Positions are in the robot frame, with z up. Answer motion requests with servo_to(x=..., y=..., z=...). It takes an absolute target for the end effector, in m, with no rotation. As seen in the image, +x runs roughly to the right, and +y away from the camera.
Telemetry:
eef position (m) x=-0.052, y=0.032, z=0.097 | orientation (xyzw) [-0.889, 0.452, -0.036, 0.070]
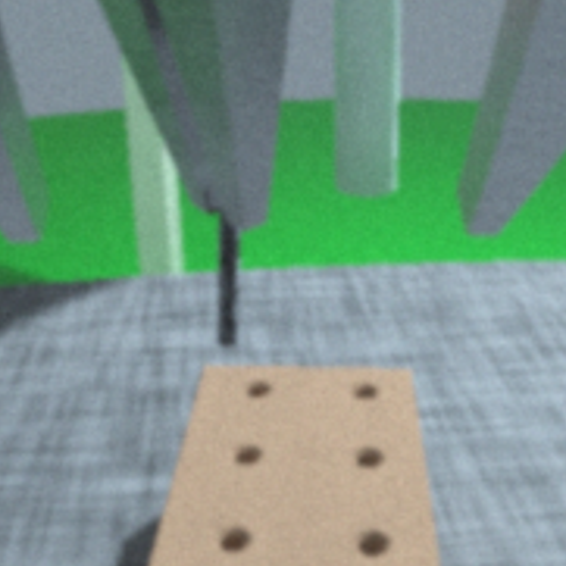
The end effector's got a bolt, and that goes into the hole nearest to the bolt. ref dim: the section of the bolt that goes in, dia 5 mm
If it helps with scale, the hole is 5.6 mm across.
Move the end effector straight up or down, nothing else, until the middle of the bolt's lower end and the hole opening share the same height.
servo_to(x=-0.052, y=0.032, z=0.070)

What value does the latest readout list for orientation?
[-0.889, 0.452, -0.036, 0.070]
